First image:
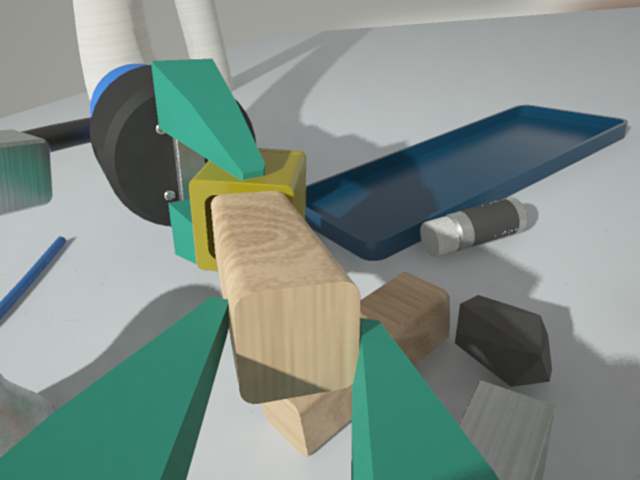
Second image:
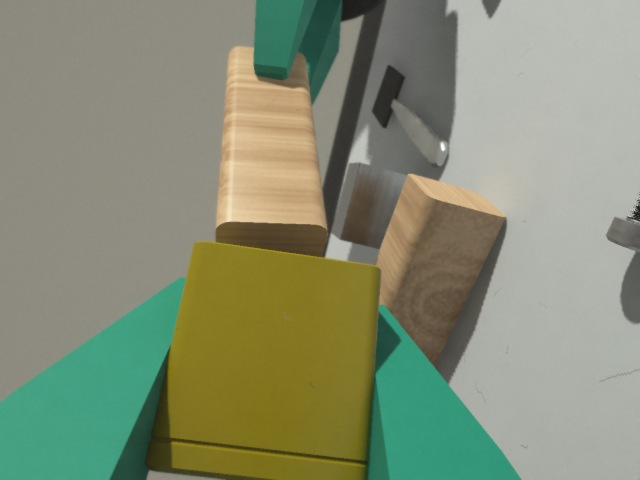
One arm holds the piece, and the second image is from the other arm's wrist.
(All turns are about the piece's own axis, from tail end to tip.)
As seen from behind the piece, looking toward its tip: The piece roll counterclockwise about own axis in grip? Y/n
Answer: Yes
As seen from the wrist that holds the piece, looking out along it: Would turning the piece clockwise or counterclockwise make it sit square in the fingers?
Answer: Clockwise
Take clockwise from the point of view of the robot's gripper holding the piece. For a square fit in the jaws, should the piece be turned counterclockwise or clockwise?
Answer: Clockwise
